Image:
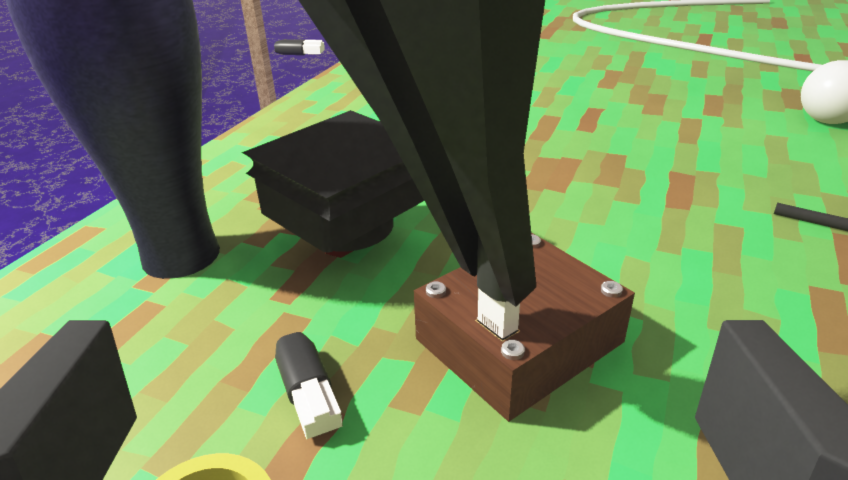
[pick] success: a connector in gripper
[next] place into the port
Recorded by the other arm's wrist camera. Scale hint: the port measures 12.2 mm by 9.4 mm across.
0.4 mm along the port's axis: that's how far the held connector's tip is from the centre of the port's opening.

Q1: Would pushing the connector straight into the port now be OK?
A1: Yes. It's lined up and straight, so slide it straight in.

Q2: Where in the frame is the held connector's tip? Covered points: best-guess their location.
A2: (497, 324)

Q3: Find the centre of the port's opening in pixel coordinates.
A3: (497, 325)

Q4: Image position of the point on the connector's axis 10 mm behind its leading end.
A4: (498, 300)

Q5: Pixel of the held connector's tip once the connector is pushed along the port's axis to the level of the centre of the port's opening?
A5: (497, 325)
